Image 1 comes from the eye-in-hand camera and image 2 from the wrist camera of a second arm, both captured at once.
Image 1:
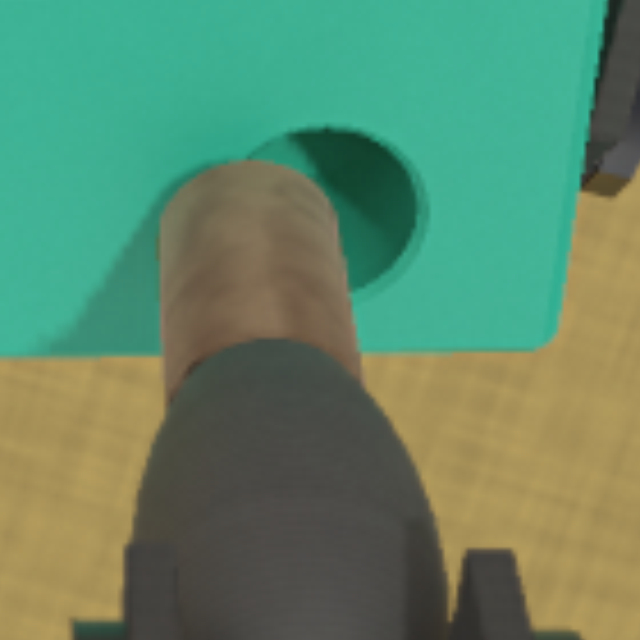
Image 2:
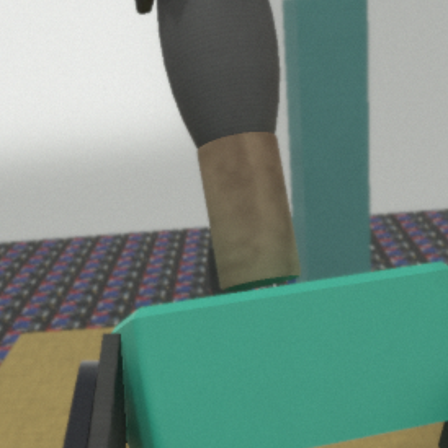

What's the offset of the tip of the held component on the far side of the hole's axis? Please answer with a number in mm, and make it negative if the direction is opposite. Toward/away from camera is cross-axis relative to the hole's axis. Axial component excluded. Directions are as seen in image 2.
1

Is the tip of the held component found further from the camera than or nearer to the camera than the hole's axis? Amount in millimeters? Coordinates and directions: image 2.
further, 1 mm
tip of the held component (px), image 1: (246, 238)
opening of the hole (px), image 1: (321, 221)
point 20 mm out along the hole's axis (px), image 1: (350, 404)
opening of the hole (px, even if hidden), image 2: (230, 304)
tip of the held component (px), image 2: (261, 283)
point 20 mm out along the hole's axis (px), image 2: (205, 159)
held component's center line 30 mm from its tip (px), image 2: (223, 69)
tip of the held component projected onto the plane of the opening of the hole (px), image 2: (264, 298)
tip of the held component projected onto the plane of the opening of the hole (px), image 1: (244, 220)

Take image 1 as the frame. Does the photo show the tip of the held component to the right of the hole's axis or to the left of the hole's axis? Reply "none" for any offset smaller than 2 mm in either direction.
left

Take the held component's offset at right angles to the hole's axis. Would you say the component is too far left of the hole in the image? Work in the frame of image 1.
Yes
